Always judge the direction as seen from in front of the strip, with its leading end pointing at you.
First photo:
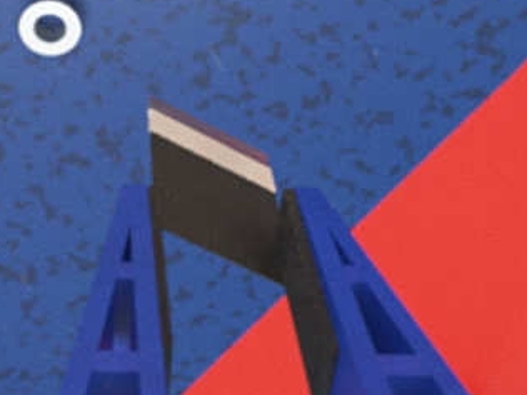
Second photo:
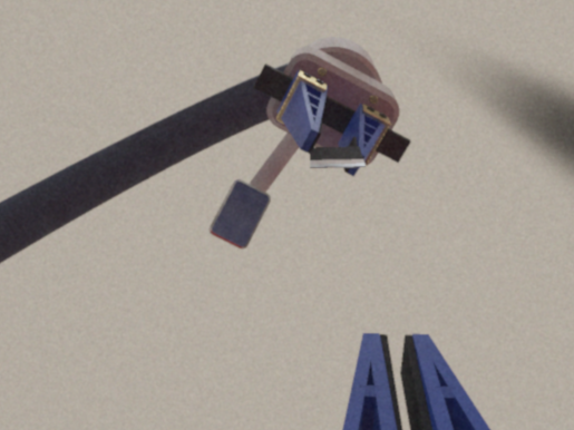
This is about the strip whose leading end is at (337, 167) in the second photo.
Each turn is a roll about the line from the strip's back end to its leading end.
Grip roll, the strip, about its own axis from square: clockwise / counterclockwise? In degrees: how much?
Counterclockwise, 29°
